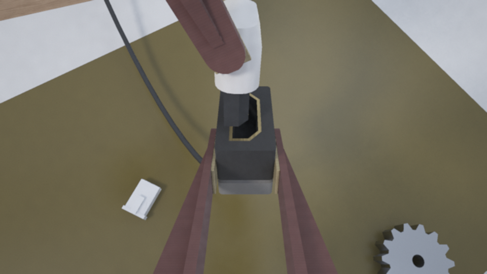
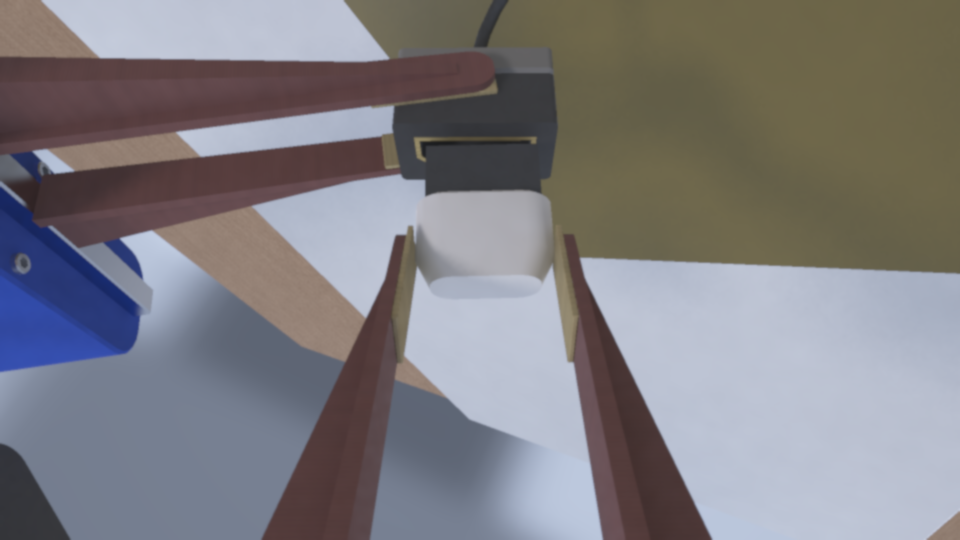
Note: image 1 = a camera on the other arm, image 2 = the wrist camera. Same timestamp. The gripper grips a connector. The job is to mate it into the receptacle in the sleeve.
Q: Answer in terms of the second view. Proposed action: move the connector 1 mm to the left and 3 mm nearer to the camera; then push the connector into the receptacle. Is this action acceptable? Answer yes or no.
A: No. That move goes the wrong way. Tilt the connector's tail end 2.0 degrees nearer to the camera, pivoting on its leading end. Shift the connector 1 mm to the left and 3 mm further from the camera. Then guide it straight in.
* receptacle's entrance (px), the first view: [245, 114]
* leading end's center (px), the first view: [236, 105]
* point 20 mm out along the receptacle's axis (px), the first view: [245, 63]
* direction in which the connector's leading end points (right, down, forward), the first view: [-0.04, 0.73, 0.68]
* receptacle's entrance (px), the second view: [475, 153]
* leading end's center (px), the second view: [482, 155]
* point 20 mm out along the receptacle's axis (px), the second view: [475, 229]
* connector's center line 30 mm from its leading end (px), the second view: [485, 281]
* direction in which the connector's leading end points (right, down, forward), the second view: [-0.02, -0.89, 0.45]
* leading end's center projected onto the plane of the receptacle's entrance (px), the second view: [481, 144]
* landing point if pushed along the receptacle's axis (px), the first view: [237, 112]
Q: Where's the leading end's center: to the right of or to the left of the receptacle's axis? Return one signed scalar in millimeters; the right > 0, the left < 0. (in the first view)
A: -3
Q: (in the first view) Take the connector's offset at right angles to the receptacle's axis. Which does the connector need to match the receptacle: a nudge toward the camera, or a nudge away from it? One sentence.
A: It needs a nudge toward the camera.
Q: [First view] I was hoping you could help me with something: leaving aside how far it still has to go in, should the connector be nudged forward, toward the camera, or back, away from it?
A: forward
